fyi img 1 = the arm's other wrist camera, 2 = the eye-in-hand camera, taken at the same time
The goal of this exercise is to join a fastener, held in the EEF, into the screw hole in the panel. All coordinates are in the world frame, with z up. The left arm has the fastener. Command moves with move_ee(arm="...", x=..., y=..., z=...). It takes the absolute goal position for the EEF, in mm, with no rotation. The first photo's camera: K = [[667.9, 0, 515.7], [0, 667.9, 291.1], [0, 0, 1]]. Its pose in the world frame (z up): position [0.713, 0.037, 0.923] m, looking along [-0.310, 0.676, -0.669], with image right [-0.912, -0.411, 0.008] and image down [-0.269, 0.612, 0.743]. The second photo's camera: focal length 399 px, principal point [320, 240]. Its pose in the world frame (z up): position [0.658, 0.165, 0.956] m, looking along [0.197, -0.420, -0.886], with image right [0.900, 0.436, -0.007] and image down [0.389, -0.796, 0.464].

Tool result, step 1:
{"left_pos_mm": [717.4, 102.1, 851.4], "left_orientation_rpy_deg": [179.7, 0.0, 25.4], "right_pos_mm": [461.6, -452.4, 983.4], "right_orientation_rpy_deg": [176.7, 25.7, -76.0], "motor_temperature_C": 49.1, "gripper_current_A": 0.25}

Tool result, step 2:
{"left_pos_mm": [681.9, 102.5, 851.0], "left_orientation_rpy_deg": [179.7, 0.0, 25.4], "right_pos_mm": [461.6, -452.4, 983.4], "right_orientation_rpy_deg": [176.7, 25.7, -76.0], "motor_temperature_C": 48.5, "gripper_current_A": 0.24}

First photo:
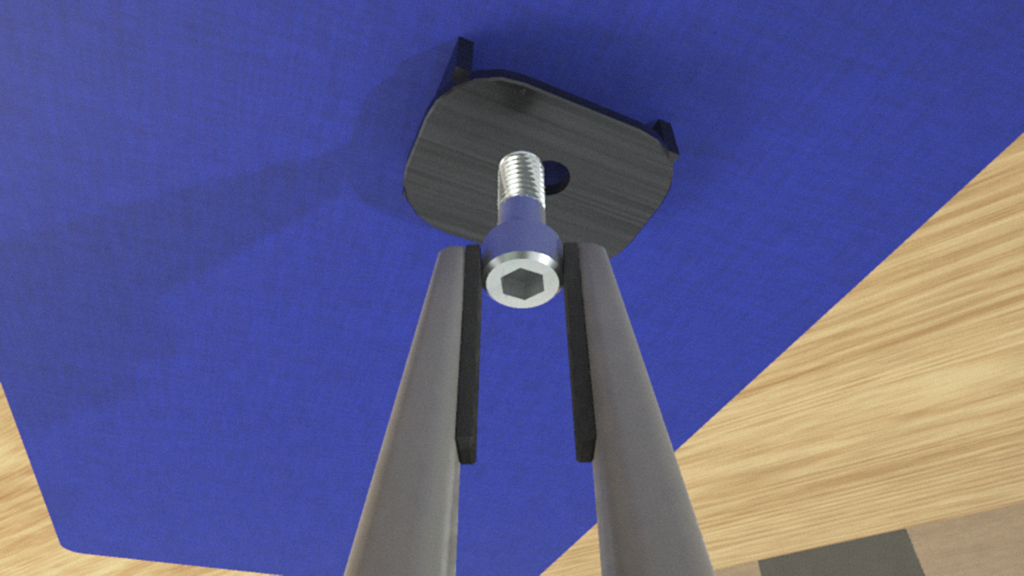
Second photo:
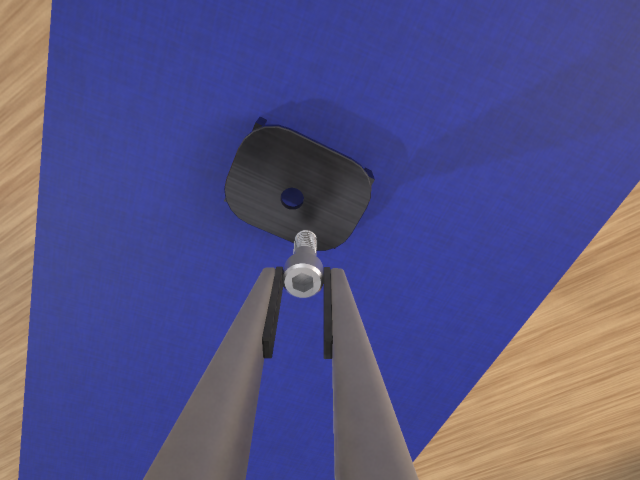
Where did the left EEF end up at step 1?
[717.4, 102.1, 851.4]
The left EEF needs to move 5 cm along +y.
move_ee(arm="left", x=681.9, y=152.5, z=851.0)
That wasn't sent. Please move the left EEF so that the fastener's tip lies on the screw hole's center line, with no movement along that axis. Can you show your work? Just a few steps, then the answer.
Now at [681.9, 102.5, 851.0]
Move by [-9.7, 7.8, 0.0]
x: 681.9 - 9.7 = 672.2
y: 102.5 + 7.8 = 110.3
z: 851.0 + 0.0 = 851.0
Answer: move_ee(arm="left", x=672.2, y=110.3, z=851.0)
